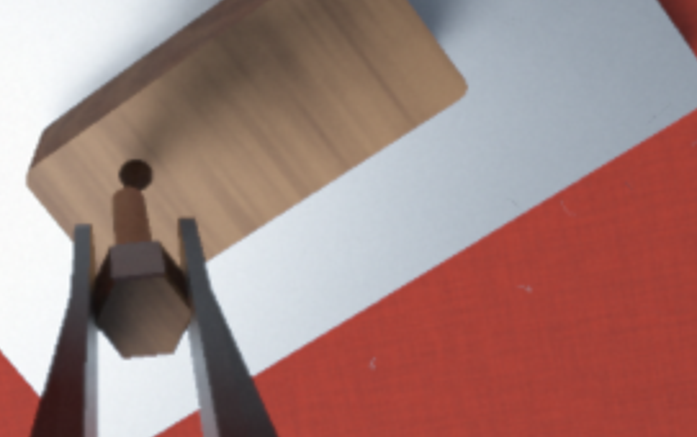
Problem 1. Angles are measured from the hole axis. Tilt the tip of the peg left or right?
Right
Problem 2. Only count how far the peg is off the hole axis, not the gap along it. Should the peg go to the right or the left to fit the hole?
It should go to the right.
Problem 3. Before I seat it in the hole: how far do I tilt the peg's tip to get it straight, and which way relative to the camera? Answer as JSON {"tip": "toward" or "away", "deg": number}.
{"tip": "toward", "deg": 3}
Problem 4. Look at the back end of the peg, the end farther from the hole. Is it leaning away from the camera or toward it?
Toward it
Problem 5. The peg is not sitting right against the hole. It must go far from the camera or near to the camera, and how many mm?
Near to the camera, by 1 mm.
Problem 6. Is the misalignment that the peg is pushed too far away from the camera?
Yes
